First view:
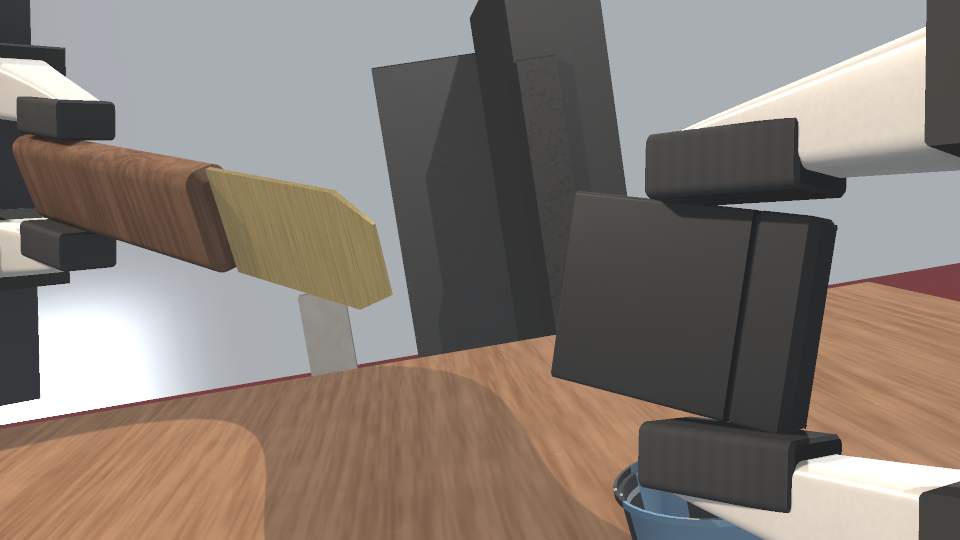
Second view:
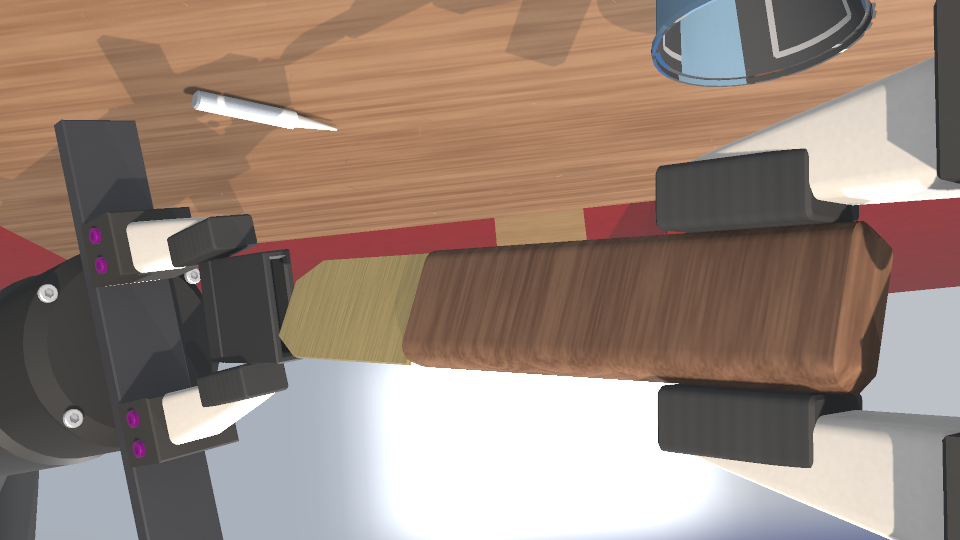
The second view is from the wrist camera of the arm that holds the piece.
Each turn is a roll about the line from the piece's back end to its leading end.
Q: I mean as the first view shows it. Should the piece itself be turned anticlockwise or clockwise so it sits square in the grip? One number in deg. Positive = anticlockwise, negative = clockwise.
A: -20
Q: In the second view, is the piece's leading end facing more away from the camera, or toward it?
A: away
